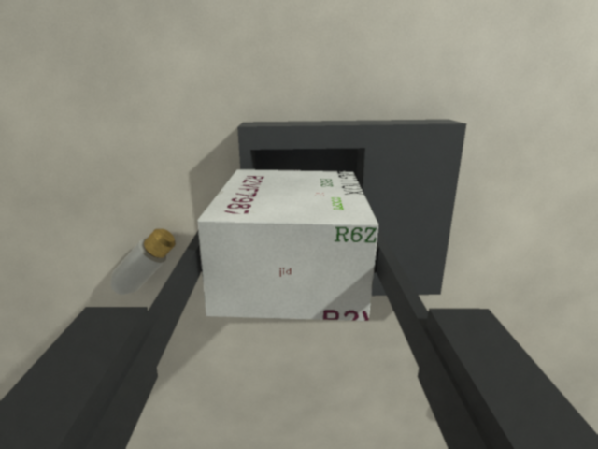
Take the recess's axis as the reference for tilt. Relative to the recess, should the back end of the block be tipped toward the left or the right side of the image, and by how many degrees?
Toward the right side, 2.5 degrees
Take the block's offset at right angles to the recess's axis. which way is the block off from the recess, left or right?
left
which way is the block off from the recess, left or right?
left
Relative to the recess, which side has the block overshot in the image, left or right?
Left
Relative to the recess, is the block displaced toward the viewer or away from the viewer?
Away from the viewer
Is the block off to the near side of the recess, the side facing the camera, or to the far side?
far
